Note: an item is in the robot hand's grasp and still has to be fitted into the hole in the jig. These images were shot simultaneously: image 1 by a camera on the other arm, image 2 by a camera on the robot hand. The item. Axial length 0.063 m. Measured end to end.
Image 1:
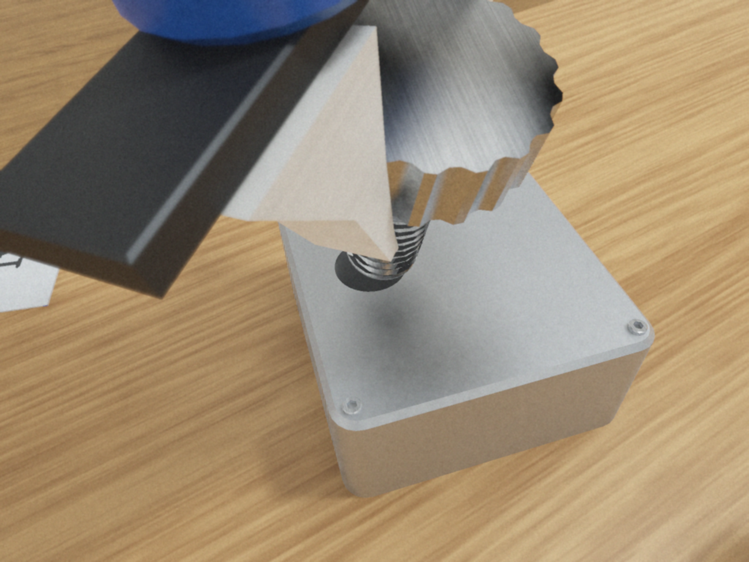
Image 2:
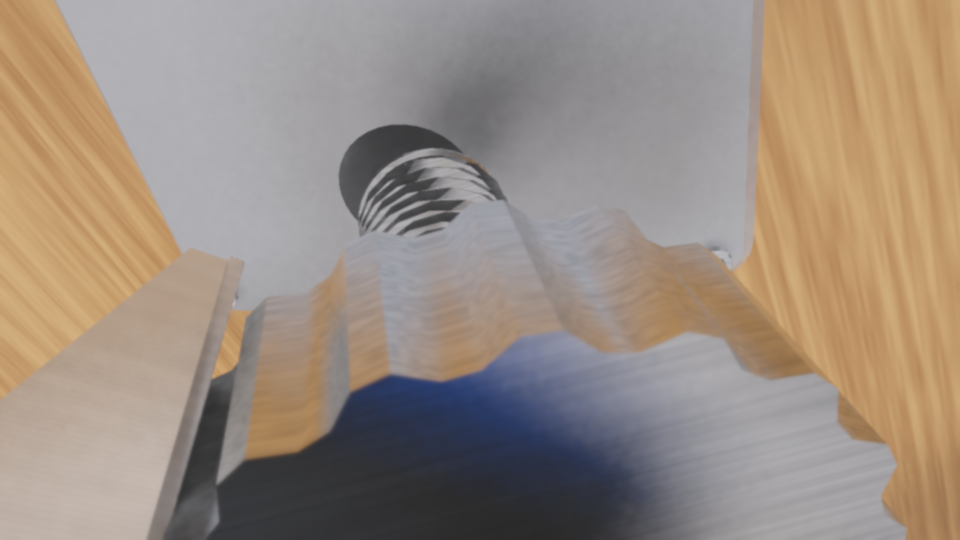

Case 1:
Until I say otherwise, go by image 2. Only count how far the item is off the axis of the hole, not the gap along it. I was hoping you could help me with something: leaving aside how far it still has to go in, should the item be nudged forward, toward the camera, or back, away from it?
back
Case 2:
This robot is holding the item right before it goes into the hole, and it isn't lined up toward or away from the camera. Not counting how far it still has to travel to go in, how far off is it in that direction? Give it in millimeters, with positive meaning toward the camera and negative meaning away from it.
+4.5 mm
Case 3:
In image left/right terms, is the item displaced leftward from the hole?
No
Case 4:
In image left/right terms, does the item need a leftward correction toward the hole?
Yes
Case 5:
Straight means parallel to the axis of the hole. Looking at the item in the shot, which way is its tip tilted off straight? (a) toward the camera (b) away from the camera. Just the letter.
b
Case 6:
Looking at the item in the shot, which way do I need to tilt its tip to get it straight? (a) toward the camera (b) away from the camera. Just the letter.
a
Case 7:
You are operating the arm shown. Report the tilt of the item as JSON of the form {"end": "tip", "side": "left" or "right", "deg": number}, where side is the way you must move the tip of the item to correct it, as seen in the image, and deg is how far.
{"end": "tip", "side": "right", "deg": 12.7}
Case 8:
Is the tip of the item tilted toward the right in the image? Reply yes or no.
no
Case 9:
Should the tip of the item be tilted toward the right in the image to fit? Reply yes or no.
yes
